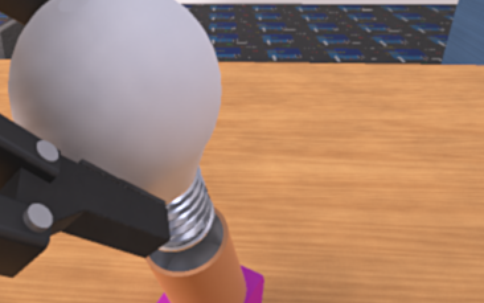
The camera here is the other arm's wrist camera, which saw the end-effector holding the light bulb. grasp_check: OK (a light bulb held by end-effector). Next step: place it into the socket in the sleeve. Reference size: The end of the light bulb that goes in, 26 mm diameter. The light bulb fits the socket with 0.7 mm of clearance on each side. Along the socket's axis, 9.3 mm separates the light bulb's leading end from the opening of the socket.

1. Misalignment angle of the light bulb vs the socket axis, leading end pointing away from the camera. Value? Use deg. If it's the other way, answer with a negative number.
1
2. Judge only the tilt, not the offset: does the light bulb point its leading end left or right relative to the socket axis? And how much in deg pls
1 deg right
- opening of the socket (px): (183, 236)
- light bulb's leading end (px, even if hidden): (176, 219)
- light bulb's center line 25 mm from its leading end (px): (154, 172)
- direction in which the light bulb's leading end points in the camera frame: [0.27, 0.60, 0.75]
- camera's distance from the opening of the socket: 17.0 cm
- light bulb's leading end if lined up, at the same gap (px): (176, 220)
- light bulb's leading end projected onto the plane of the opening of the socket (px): (183, 234)
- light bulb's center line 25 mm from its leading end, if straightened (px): (155, 170)
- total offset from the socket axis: 0.7 mm
